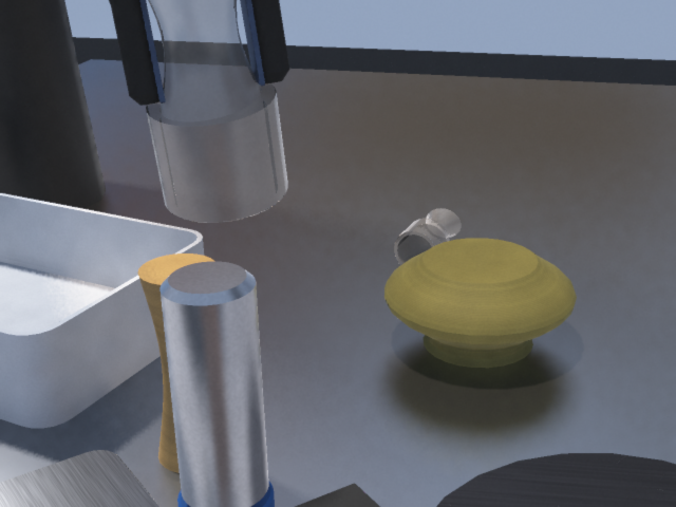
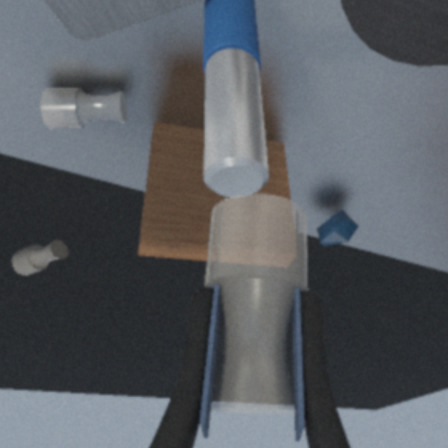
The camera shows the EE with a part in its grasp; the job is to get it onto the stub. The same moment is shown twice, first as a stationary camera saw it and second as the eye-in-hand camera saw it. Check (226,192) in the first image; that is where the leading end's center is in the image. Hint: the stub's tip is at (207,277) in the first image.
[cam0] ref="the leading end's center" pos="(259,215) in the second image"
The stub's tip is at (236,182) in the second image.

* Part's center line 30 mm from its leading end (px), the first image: (202,46)
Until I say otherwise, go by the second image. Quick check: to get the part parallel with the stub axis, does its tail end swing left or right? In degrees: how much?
Right, 5°
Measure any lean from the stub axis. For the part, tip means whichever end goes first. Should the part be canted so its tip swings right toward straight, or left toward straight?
Left
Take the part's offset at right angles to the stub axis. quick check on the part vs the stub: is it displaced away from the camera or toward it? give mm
toward the camera, 5 mm
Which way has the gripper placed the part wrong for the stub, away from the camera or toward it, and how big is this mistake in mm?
Toward the camera, 5 mm.
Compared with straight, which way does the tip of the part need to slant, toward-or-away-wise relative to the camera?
Away from the camera
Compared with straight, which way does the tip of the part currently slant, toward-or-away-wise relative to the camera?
Toward the camera
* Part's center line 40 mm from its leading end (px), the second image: (252,384)
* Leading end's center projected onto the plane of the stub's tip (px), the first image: (231,262)
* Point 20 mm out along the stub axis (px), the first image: (199,180)
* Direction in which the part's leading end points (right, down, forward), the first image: [0.09, 0.85, 0.52]
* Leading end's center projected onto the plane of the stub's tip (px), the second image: (255,169)
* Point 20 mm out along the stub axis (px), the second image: (238,243)
